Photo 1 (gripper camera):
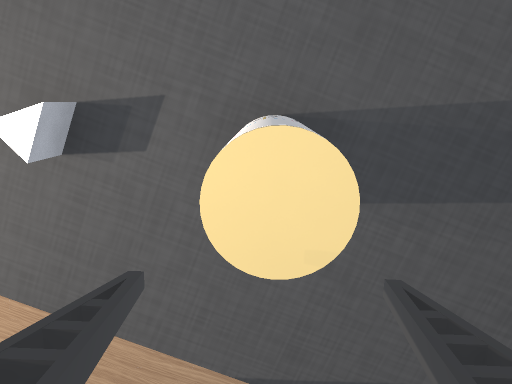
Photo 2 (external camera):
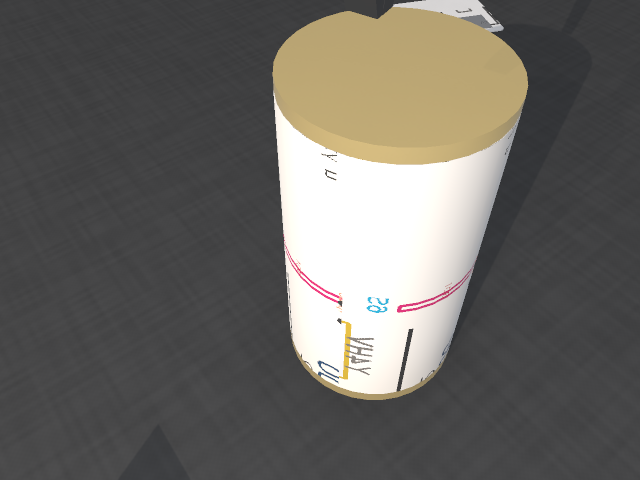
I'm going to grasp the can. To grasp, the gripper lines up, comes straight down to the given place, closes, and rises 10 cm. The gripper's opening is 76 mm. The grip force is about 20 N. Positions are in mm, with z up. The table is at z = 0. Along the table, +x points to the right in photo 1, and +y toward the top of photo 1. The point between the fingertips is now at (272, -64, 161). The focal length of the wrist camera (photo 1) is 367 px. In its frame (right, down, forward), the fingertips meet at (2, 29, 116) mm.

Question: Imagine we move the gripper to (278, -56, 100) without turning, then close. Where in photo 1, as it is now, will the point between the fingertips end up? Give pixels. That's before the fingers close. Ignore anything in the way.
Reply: (277, 205)

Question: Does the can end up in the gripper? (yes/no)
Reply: yes

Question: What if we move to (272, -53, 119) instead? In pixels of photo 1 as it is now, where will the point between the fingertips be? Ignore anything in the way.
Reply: (264, 210)

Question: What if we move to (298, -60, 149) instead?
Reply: (338, 255)

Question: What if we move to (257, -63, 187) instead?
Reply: (201, 327)

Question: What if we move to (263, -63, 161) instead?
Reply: (233, 278)

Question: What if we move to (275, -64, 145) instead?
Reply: (269, 261)

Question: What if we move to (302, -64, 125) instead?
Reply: (335, 241)

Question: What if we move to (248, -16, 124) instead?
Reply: (202, 121)
